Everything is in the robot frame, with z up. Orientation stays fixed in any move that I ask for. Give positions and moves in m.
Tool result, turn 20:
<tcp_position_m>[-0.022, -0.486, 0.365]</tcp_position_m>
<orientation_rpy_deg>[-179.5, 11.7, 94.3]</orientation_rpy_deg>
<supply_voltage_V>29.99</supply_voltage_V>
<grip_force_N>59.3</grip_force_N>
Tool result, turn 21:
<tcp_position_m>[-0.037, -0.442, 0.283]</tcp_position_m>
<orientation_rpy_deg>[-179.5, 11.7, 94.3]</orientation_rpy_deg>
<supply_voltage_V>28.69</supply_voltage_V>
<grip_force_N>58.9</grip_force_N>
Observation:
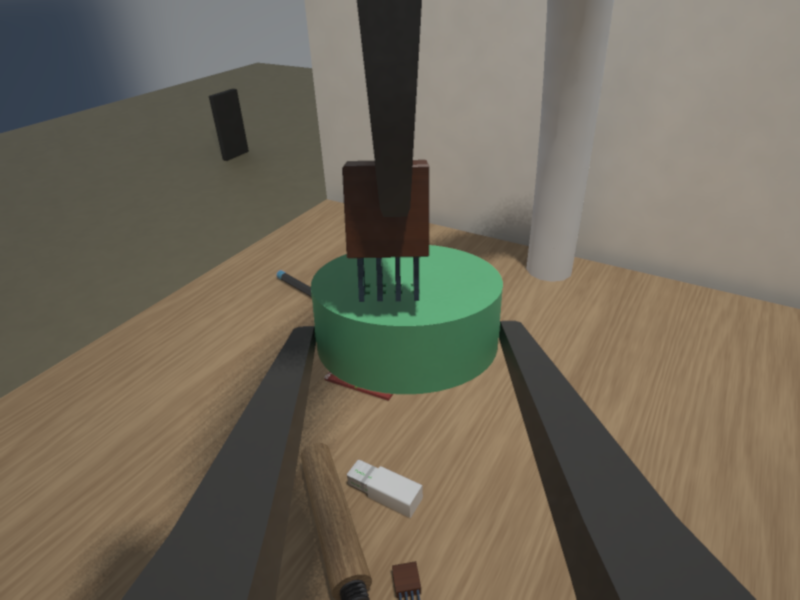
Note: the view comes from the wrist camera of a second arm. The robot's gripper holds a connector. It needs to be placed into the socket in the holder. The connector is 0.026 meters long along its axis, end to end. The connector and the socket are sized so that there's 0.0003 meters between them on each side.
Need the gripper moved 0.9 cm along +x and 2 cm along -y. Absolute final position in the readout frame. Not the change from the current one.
[-0.028, -0.462, 0.283]
